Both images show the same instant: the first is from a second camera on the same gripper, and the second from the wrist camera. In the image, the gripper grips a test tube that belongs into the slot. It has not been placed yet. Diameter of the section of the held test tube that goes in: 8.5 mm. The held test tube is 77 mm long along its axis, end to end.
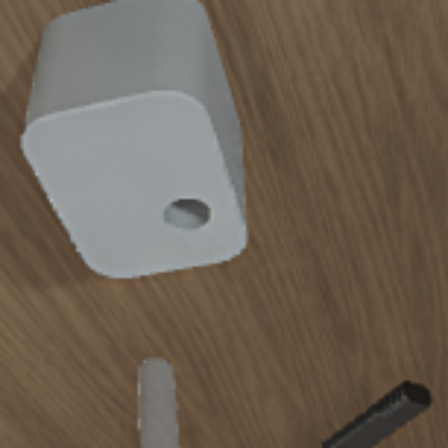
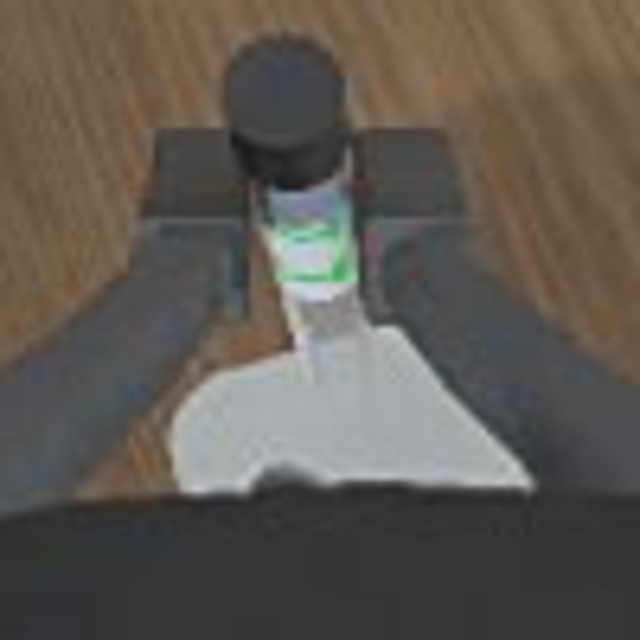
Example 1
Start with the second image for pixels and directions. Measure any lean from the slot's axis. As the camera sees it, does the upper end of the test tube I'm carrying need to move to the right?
Yes
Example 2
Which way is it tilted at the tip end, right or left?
right
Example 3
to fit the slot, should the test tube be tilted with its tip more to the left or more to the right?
left
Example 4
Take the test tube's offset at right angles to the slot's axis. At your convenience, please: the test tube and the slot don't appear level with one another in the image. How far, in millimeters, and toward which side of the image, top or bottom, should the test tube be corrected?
Toward the bottom, 5.8 mm
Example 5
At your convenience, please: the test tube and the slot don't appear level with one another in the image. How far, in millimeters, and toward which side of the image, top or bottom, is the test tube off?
Toward the top, 5.8 mm
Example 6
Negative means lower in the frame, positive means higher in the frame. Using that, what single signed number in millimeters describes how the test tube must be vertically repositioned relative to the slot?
-5.8 mm
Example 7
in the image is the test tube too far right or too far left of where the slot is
too far right
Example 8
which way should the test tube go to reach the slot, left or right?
left
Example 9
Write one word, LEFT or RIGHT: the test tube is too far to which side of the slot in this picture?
RIGHT
